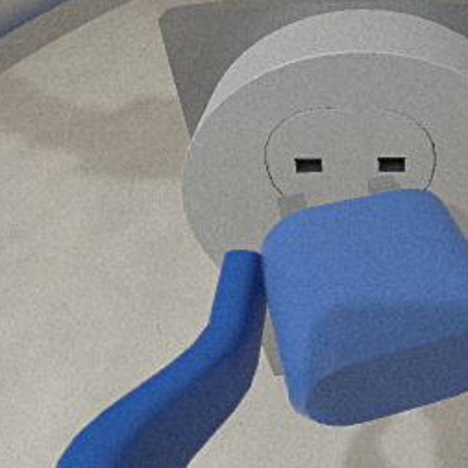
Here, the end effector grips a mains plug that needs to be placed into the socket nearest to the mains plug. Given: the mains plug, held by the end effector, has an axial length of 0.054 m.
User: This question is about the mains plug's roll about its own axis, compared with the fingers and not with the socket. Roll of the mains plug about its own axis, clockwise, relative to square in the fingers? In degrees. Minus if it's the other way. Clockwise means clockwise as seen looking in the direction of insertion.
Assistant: -0.8
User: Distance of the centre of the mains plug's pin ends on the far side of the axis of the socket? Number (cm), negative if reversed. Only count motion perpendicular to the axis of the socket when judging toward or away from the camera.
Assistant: -0.43
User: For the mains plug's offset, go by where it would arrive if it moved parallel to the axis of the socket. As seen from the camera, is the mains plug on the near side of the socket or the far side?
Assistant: near
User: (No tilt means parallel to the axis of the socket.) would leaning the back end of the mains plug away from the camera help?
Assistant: yes
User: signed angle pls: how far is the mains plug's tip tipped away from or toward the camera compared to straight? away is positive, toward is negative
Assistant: +7.4°
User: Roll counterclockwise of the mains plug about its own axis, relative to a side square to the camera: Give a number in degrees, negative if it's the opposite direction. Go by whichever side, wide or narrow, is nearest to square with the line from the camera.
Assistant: -13.4
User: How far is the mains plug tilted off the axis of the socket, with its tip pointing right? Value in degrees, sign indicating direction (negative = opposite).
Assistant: -16.5
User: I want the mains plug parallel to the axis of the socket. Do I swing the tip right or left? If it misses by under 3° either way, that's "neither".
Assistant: right
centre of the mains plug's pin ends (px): [335, 190]
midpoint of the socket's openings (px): [349, 164]
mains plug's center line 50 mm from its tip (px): [404, 360]
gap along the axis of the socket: 1.55 cm
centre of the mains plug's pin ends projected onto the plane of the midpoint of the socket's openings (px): [339, 151]
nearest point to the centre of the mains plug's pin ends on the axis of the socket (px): [347, 204]
